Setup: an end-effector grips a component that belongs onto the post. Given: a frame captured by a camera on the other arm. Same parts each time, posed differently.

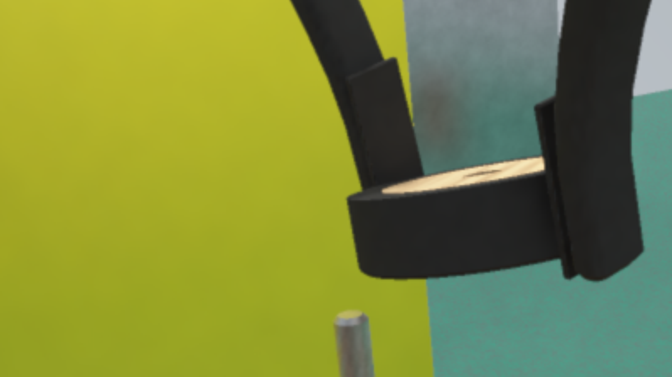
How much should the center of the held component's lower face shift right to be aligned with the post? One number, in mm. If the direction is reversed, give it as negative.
-25
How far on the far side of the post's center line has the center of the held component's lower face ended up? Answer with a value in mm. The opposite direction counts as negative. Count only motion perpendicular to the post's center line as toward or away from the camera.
14
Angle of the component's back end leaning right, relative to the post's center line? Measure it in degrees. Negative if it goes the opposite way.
-4
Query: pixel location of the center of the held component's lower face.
x=493, y=249
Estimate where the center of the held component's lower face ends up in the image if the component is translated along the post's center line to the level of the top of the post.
x=494, y=276
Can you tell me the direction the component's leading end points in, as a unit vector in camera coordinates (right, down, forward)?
[0.18, 0.96, 0.19]

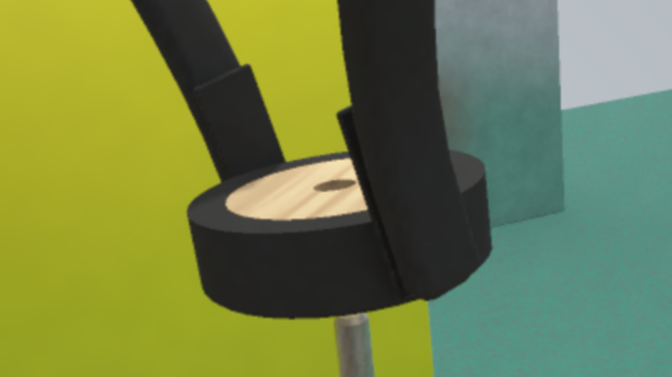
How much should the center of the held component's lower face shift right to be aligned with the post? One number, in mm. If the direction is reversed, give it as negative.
0
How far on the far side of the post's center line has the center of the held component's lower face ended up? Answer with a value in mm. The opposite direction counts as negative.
0
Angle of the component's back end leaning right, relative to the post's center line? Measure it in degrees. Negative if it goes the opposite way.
-2
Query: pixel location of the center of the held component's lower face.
x=346, y=264
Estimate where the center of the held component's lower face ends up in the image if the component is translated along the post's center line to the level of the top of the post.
x=351, y=313
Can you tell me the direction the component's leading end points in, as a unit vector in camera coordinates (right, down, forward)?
[0.15, 0.92, 0.37]
